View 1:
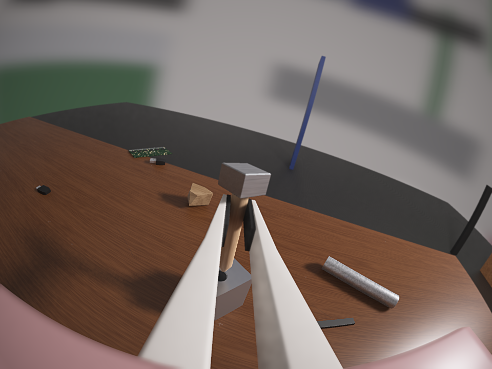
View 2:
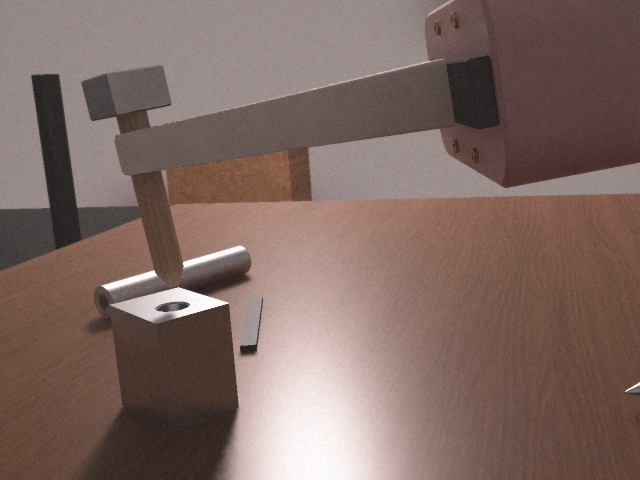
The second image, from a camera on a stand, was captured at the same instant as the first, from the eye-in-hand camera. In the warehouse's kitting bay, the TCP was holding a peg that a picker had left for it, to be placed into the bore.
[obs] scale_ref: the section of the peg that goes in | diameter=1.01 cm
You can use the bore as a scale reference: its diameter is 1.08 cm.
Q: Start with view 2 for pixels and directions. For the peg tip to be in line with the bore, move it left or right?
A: left

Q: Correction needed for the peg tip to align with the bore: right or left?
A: left
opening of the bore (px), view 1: (219, 275)
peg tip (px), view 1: (223, 270)
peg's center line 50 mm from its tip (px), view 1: (237, 206)
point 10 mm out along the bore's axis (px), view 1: (221, 266)
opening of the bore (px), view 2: (172, 306)
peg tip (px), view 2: (173, 285)
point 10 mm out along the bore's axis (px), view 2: (169, 278)
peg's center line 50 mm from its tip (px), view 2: (138, 143)
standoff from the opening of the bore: 7.0 mm
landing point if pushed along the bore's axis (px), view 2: (175, 304)
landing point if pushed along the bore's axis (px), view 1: (221, 276)

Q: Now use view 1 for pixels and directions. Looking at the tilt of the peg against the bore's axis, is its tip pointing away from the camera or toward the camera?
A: toward

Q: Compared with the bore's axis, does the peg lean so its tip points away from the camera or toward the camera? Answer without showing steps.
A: toward
